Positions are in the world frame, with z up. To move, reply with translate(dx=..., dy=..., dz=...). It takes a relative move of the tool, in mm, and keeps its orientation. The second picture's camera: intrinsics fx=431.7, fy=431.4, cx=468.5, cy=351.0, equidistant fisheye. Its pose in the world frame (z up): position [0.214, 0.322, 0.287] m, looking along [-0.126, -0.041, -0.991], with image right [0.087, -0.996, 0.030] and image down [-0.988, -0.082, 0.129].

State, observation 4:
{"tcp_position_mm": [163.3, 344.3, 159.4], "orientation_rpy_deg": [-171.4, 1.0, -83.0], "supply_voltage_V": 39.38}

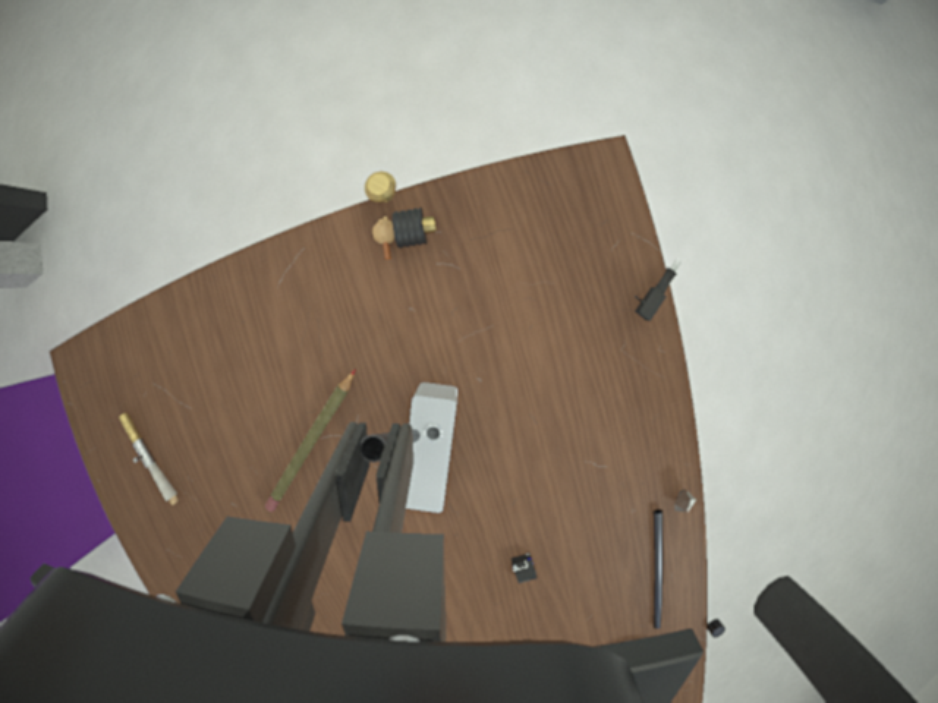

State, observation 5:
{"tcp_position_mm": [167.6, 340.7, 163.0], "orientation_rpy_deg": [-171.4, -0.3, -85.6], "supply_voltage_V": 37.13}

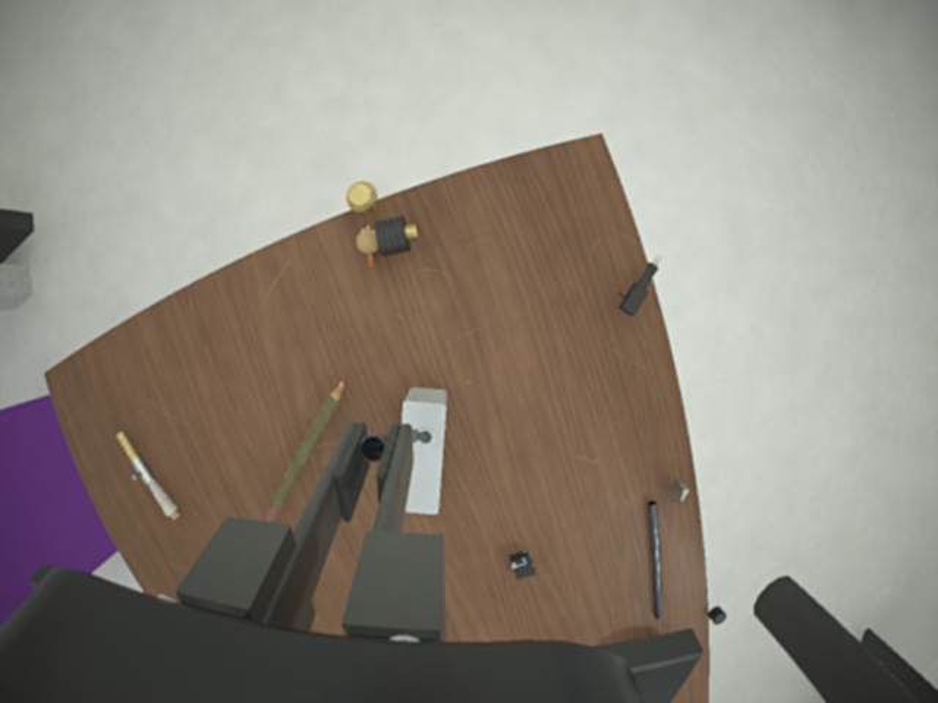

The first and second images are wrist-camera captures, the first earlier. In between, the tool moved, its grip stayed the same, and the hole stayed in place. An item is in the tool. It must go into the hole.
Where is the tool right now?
[167.6, 340.7, 163.0]
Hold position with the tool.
translate(dx=0.0, dy=0.0, dz=0.0)
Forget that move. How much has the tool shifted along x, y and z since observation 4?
[4.3, -3.6, 3.6]
